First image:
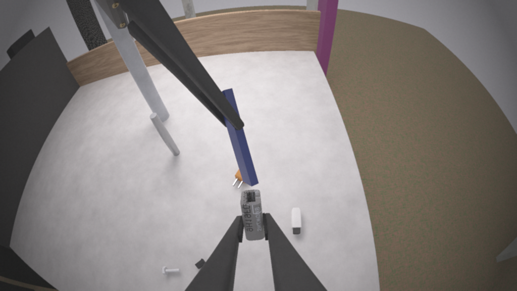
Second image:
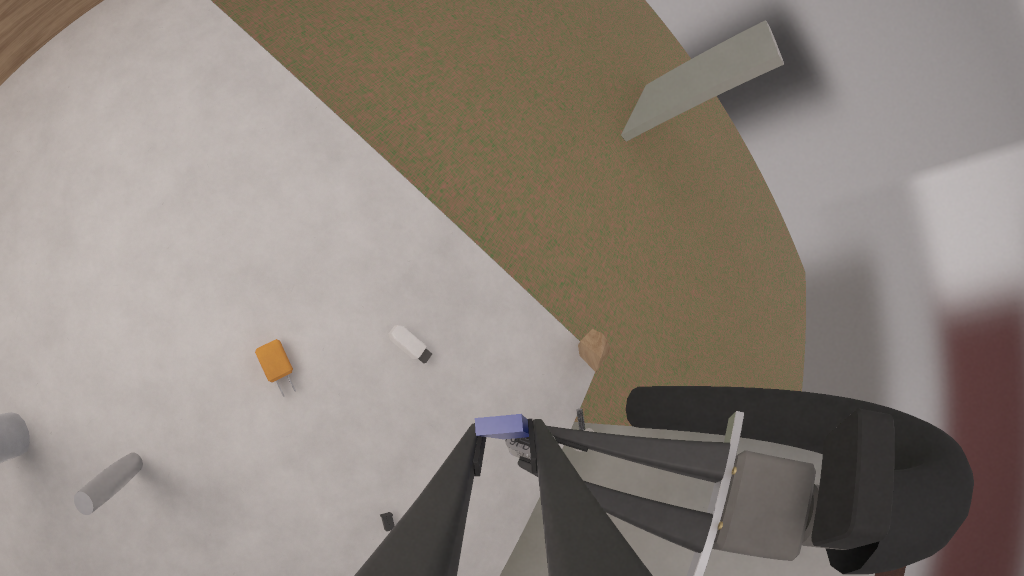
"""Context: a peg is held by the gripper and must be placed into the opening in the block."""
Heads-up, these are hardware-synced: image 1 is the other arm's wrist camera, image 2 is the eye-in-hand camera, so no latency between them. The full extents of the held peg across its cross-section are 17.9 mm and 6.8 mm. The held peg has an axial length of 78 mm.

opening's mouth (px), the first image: (250, 196)
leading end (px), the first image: (250, 182)
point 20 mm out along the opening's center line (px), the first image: (248, 174)
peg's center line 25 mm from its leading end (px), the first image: (242, 154)
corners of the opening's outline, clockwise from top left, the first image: (246, 192), (255, 191), (255, 201), (246, 202)
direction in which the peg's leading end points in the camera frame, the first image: [0.26, 0.94, 0.21]
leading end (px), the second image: (518, 432)
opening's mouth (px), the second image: (530, 440)
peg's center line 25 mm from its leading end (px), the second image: (513, 430)
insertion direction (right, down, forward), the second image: [0.05, 0.51, 0.86]
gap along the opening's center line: 9.7 mm
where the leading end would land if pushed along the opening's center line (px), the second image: (519, 435)
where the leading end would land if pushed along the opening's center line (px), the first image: (251, 192)
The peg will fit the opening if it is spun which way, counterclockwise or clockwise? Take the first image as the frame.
clockwise
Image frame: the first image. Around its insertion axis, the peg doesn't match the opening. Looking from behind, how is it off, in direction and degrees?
Counter-clockwise by 26°
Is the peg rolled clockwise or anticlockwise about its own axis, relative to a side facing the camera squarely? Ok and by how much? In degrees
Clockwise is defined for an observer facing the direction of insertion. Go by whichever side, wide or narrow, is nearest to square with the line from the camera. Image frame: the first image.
20° anticlockwise
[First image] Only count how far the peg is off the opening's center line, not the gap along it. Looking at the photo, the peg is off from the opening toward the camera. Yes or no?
No
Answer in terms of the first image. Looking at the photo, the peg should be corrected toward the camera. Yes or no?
Yes
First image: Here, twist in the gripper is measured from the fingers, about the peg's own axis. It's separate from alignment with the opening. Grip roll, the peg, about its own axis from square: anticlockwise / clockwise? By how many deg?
1° anticlockwise
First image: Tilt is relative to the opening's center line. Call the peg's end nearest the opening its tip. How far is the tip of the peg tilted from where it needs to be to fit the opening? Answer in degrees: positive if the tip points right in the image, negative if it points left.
+9°
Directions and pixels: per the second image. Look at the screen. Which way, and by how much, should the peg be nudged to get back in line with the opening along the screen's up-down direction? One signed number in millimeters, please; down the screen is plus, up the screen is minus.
+3.6 mm
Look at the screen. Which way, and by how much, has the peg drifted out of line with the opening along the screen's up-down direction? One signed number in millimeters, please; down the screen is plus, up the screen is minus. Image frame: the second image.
-3.6 mm
